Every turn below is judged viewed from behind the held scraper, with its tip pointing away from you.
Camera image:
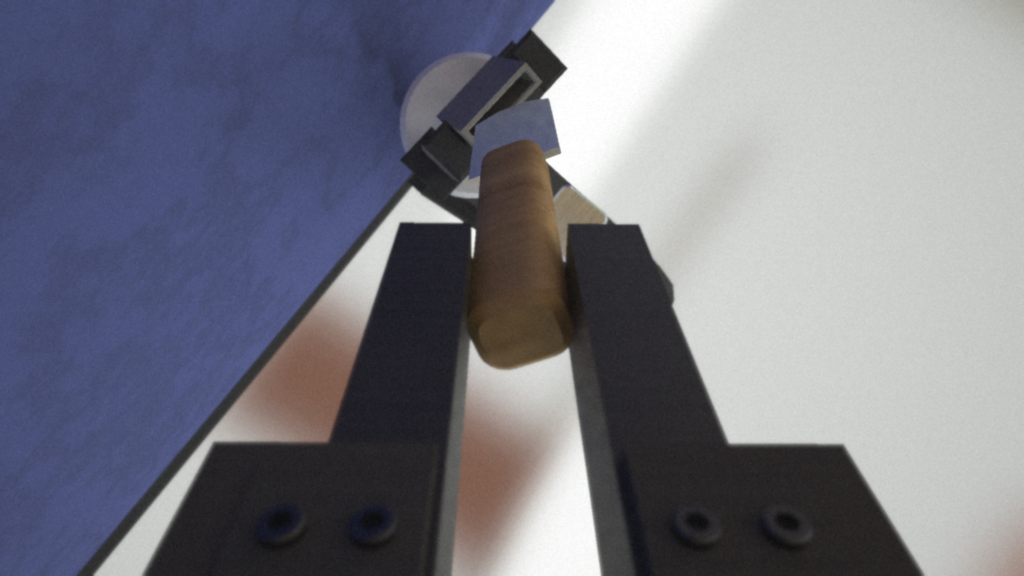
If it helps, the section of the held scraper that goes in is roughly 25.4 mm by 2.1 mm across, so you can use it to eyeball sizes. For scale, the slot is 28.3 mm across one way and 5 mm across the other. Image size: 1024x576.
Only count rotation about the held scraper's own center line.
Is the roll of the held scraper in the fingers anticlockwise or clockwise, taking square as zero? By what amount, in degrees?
anticlockwise, 22°
